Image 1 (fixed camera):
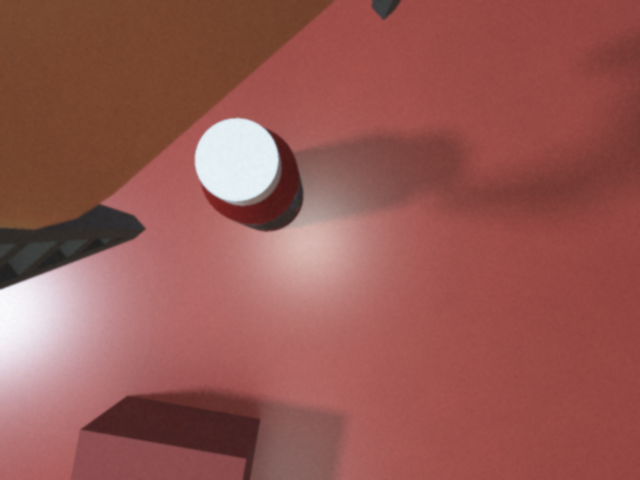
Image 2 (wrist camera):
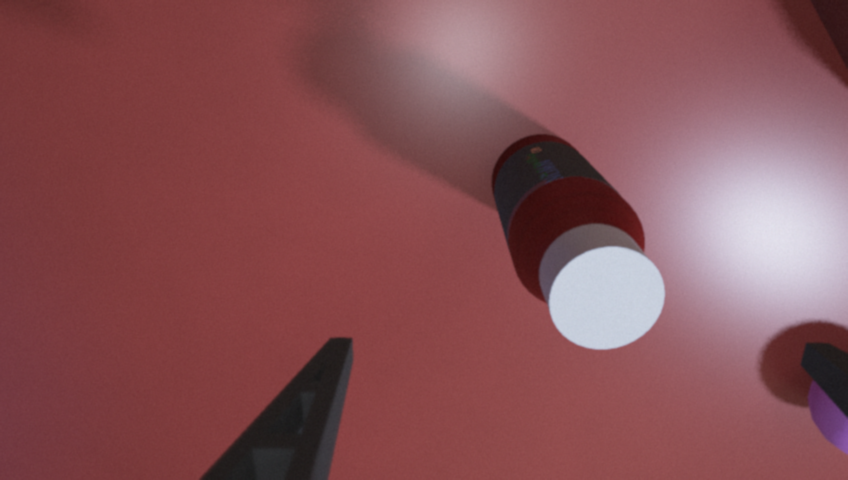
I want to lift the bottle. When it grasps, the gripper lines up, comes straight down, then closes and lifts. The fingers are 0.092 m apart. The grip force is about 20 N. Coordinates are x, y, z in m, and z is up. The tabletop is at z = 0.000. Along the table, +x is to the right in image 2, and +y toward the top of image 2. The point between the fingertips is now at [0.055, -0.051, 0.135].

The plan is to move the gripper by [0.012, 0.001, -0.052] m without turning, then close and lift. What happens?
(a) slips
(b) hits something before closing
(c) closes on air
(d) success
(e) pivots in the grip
d
